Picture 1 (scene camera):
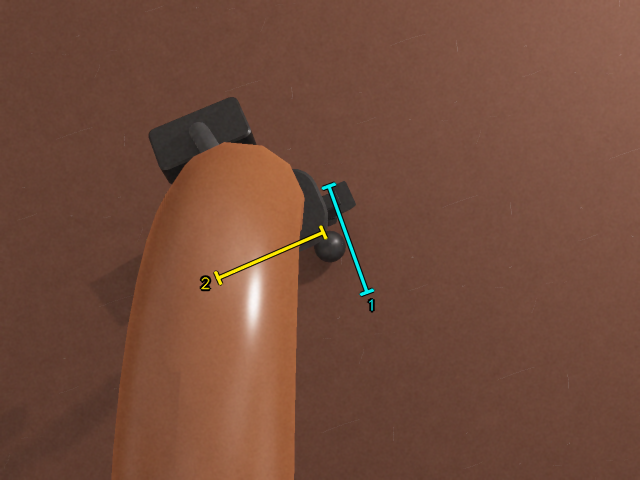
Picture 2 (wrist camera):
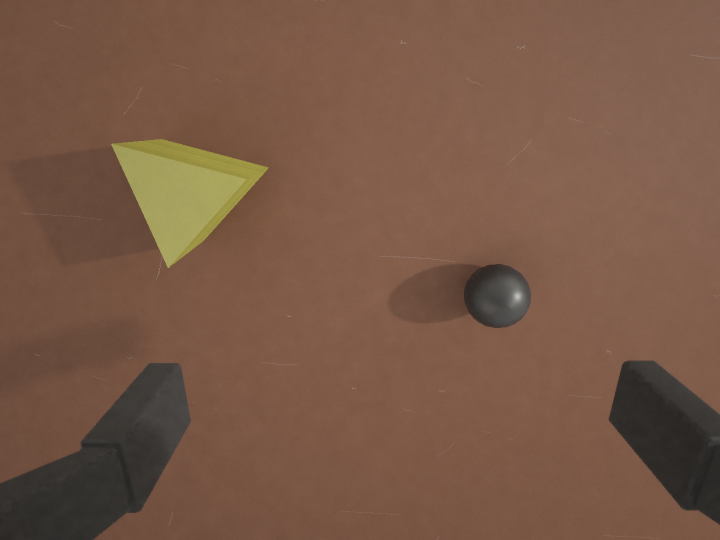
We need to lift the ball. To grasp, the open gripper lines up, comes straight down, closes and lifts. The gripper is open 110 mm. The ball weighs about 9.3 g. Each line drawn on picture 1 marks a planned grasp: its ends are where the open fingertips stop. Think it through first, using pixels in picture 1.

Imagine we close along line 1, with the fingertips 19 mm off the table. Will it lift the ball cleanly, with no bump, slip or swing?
Open fingertips: [328, 186] and [366, 292]
Way in: clear.
The fingers overlap it by 7 mm from their tips.
They meet a corner or a slope.
That's too steep for friction to hold.
Answer: No
